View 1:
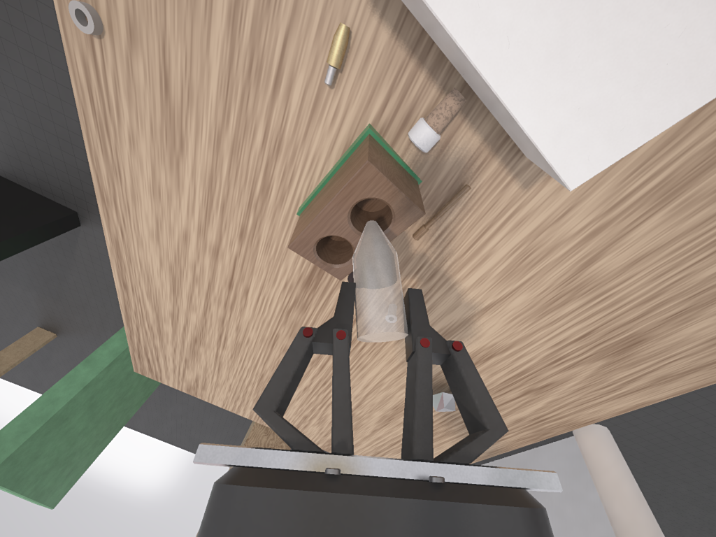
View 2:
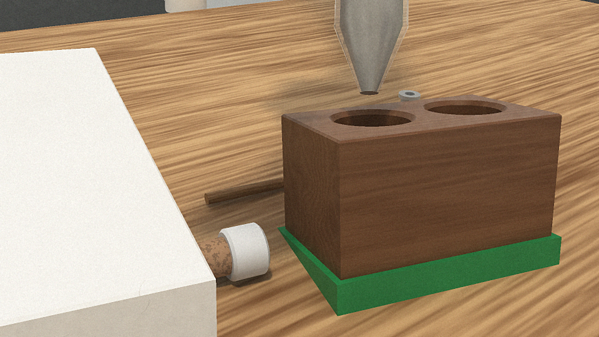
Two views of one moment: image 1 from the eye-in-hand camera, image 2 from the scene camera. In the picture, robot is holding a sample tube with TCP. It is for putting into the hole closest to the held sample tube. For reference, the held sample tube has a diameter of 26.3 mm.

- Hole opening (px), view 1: (371, 219)
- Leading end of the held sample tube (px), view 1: (371, 223)
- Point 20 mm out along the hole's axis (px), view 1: (370, 237)
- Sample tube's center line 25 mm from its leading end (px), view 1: (375, 258)
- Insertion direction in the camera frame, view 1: [0.05, -0.69, 0.72]
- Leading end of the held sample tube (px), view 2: (369, 93)
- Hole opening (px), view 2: (372, 117)
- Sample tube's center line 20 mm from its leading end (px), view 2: (370, 37)
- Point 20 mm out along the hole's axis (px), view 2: (372, 61)
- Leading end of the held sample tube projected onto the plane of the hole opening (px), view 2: (369, 118)
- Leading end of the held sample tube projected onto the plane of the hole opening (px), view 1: (371, 215)
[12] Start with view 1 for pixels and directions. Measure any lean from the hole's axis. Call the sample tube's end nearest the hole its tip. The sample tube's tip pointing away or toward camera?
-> toward
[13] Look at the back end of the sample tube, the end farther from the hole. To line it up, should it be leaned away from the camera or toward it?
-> Toward it
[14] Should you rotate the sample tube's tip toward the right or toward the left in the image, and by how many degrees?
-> Toward the right, 5.8°
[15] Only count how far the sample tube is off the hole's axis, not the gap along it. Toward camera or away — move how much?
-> 3 mm away from the camera.
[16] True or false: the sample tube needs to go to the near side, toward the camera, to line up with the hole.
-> False
